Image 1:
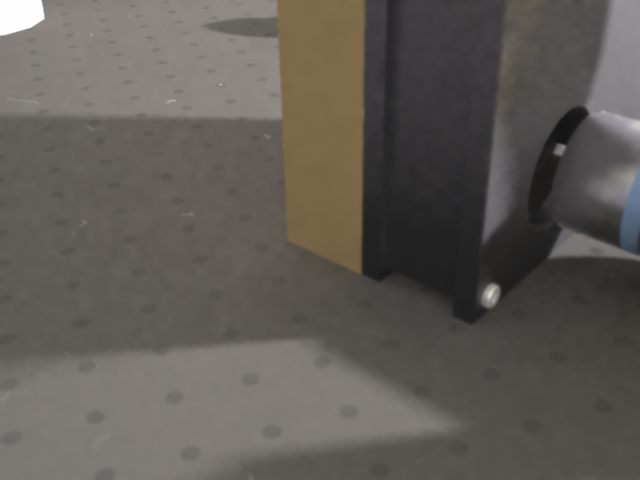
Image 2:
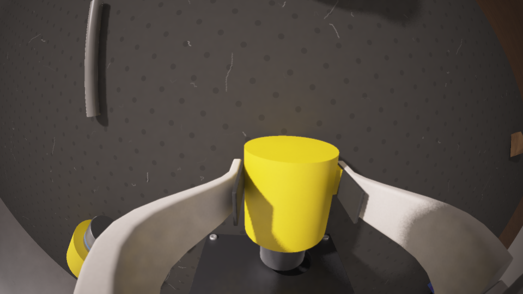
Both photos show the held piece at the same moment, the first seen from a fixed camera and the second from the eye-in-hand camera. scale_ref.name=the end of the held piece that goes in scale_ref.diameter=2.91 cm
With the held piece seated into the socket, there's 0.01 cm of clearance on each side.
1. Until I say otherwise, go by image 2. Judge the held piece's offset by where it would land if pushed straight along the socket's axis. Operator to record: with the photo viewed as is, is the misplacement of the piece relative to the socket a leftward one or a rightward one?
Leftward

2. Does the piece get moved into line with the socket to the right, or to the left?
right

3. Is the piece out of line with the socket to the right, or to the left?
left
